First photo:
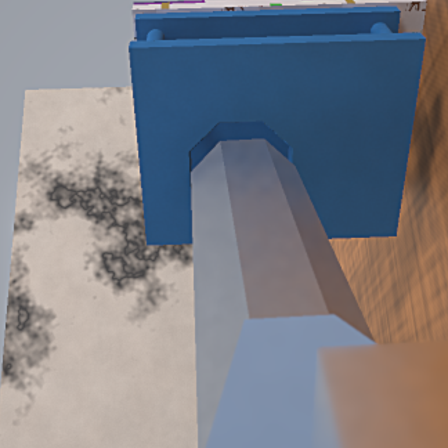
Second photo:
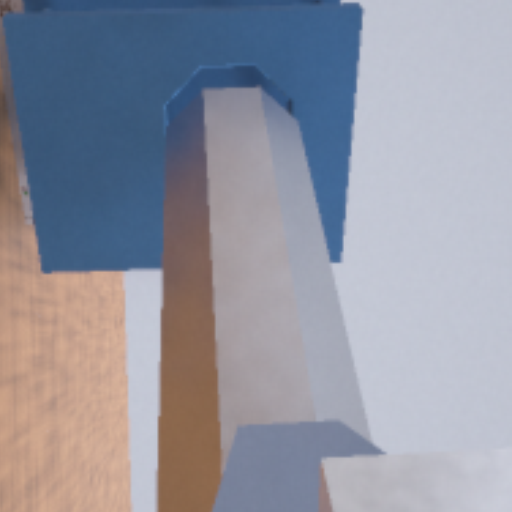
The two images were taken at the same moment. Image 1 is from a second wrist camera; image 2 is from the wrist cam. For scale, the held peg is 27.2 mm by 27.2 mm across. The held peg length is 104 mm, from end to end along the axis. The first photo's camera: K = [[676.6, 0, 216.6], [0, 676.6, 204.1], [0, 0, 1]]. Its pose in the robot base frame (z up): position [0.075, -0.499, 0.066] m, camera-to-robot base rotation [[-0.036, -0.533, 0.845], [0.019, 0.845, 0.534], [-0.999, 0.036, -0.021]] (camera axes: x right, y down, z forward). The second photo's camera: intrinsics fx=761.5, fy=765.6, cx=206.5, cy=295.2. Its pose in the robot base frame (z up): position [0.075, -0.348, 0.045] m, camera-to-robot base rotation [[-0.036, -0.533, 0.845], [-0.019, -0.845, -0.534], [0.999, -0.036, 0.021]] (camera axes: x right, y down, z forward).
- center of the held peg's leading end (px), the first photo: [243, 189]
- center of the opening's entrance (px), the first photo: [241, 168]
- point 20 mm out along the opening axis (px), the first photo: [246, 207]
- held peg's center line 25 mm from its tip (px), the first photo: [252, 229]
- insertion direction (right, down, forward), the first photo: [-0.04, -0.53, 0.85]
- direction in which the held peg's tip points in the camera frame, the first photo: [-0.04, -0.38, 0.92]
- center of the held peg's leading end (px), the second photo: [232, 147]
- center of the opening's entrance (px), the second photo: [228, 129]
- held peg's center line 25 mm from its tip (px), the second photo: [239, 218]
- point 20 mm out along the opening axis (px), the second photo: [234, 164]
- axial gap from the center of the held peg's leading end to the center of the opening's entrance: 11.2 mm
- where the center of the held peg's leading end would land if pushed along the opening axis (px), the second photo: [228, 129]
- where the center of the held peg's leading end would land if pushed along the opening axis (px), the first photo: [240, 168]
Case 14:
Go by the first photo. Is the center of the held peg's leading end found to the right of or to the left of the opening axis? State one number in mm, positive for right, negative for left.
0.0
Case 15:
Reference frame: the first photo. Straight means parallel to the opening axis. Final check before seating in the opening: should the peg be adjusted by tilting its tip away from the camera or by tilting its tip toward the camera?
It should be adjusted by tilting its tip 9.4° toward the camera.
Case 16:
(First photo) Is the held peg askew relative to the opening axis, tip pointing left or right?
left
